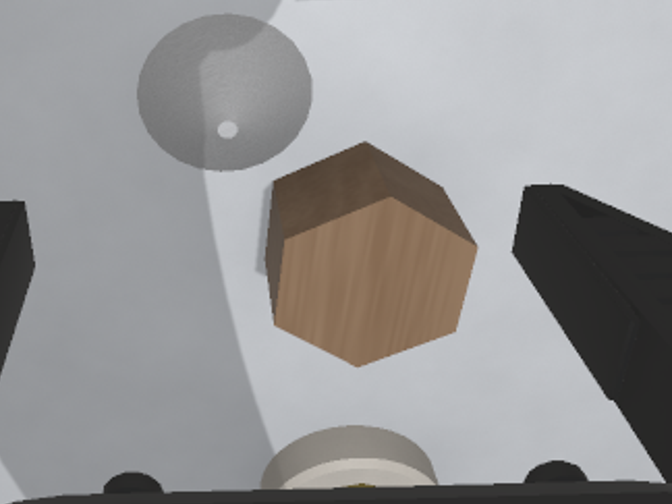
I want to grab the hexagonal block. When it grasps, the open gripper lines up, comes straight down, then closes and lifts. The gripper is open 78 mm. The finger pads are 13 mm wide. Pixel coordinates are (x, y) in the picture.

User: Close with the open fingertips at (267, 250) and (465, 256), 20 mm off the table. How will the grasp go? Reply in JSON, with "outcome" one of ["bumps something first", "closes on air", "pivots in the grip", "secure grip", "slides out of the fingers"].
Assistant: {"outcome": "secure grip"}
